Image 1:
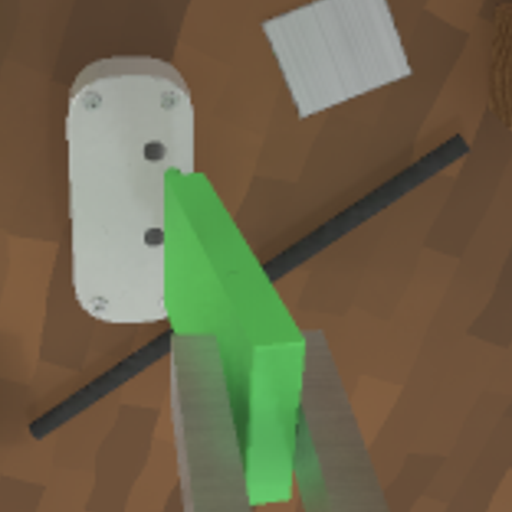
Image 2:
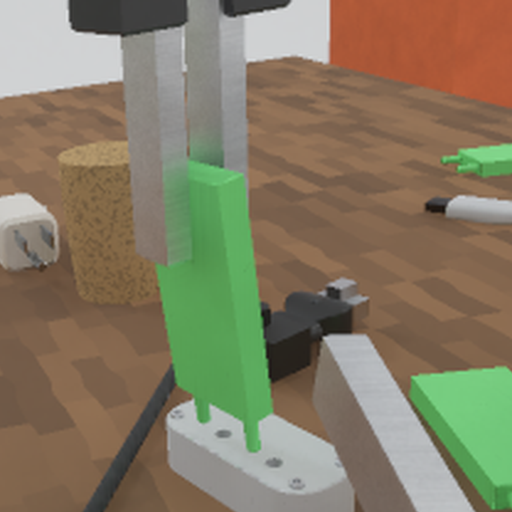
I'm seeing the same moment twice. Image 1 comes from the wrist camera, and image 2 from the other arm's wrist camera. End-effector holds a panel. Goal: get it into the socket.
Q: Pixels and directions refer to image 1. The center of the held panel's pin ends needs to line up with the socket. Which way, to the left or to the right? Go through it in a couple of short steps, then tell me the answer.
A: Tip at [171, 218], socket at [154, 195]
Gap along the axis ≈ 3.9 mm
Pushed straight in, it lands at [170, 210]
Its miss has a component of 13.7 px to the right
Scale that way ≈ 4.44 px/mm
Offset = 13.7 / 4.44 = 3.1 mm
Final answer: left
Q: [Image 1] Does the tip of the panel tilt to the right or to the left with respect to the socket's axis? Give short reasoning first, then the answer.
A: Tip at [171, 218]
50 mm back along its center line: [227, 333]
If it were straight, that would be at [191, 337]
The difference has a component of 36.2 px to the right
At about 5.6 px/mm, that's 36.2 / 5.6 = 6.5 mm
Its rear end leans asin(6.5 / 50) = 7° that way, so its tip points to the left
Final answer: left
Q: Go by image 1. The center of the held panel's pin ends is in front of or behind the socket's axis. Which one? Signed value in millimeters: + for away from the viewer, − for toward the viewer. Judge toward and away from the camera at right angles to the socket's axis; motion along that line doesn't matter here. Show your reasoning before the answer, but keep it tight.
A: Image 1: tip at [171, 218], socket at [154, 195]
Image 2: tip at [228, 434], socket at [248, 448]
Let g be the gap along the axis, d the offset away from image 1's camera, and s the offset to the right in image 1
s ≈ 3.1 mm
In image 1 it looks 5.6 mm out along the axis: 0.41 g + 0.91 d - 0.02 s = 5.6
In image 2 it looks 3.7 mm out along the axis: 0.86 g + 0.34 d - 0.38 s = 3.7
Solving: g = 3.9 mm, d = 4.5 mm
Final answer: 4.5
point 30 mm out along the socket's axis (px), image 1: [162, 256]
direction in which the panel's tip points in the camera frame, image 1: [-0.22, -0.53, 0.82]
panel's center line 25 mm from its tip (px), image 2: [217, 358]
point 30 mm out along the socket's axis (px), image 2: [246, 351]
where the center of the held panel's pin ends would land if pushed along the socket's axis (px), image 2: [229, 447]
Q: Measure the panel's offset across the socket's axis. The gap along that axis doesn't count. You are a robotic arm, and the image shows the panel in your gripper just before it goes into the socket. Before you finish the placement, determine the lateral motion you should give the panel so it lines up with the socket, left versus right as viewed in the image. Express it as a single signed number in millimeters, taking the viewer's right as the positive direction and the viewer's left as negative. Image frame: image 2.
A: +5.4 mm
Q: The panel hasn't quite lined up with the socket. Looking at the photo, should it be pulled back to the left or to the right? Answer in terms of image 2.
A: It should be pulled back to the right.
